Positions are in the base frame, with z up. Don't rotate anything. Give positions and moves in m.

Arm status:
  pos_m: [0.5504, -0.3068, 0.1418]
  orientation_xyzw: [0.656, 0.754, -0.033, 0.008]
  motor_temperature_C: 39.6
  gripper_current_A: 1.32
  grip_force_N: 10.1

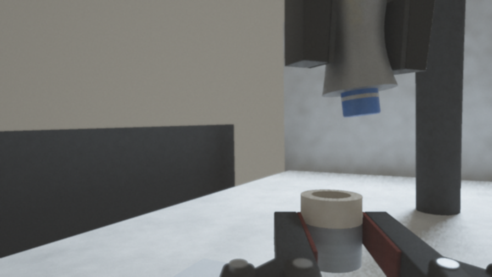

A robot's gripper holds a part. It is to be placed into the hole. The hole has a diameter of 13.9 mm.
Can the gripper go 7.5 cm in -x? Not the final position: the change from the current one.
[-0.0750, 0.0000, 0.0000]
